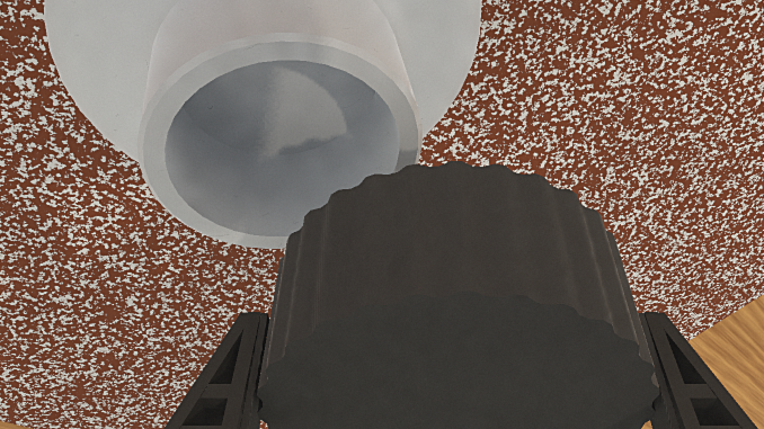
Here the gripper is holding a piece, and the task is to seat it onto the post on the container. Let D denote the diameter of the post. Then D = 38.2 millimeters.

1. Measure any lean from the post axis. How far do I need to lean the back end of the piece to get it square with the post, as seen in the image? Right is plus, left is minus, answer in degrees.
10°
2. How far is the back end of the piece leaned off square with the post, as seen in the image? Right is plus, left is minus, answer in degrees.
-10°
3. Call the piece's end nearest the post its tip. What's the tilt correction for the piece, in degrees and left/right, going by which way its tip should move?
10° left
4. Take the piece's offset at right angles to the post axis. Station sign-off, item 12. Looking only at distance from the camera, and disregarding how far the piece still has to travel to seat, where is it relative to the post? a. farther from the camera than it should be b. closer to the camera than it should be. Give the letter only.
a
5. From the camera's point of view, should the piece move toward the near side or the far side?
Toward the near side.
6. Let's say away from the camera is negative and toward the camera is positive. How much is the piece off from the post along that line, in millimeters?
-13.7 mm
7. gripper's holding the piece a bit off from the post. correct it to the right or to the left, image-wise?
to the left
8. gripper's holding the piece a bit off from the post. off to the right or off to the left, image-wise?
to the right
